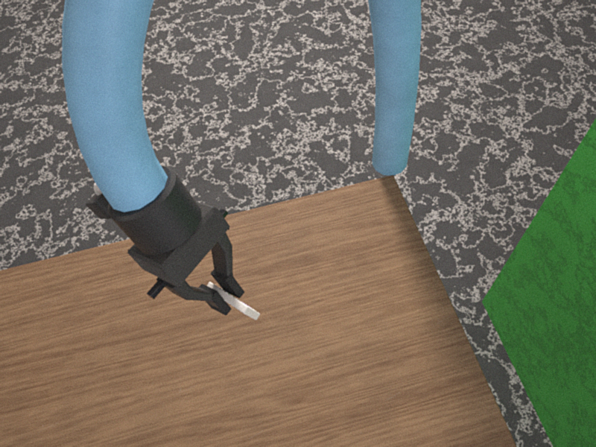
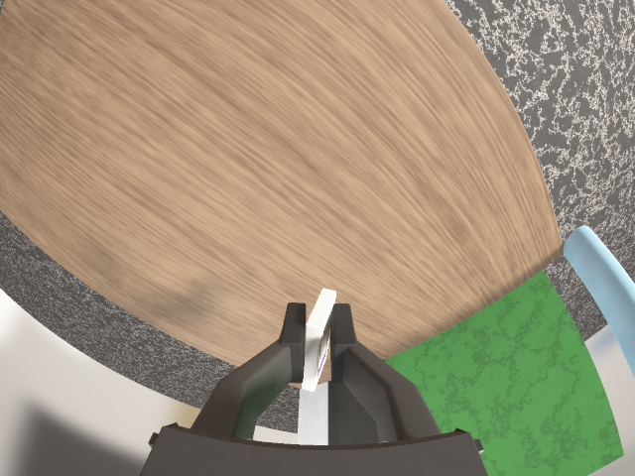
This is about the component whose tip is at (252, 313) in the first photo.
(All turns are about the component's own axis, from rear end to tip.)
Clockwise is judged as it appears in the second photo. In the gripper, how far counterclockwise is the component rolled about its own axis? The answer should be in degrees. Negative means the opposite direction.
-15
